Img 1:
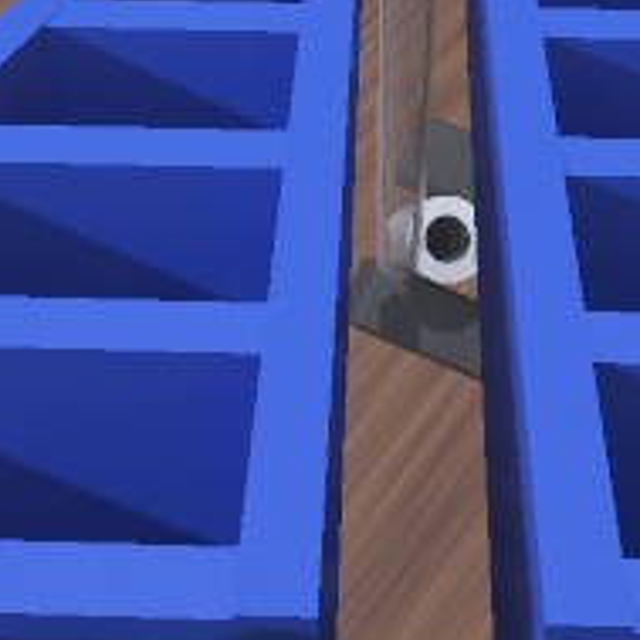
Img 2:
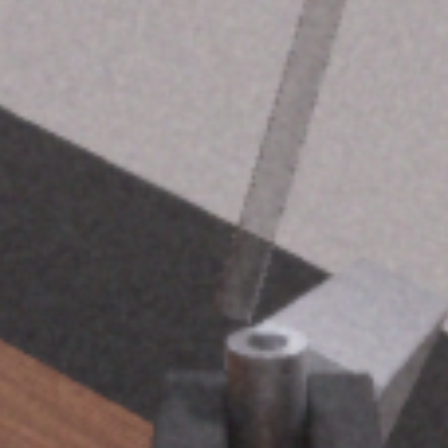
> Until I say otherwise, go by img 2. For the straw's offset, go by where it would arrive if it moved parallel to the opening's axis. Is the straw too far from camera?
Yes
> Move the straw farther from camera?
No
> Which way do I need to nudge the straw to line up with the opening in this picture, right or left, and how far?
Right, 5 mm
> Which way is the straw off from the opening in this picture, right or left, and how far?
Left, 5 mm
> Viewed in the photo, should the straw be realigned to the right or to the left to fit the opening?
Right
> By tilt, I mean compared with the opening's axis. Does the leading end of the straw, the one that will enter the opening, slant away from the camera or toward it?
toward
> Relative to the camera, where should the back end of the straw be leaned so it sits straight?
Toward the camera
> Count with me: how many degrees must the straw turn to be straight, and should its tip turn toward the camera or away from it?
11 degrees, away from the camera.
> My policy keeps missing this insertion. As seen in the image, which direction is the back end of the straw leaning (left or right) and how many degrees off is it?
Right, 17 degrees
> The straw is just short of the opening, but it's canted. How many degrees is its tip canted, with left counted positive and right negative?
+17°
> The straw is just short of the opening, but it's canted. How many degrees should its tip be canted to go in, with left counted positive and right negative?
-17°
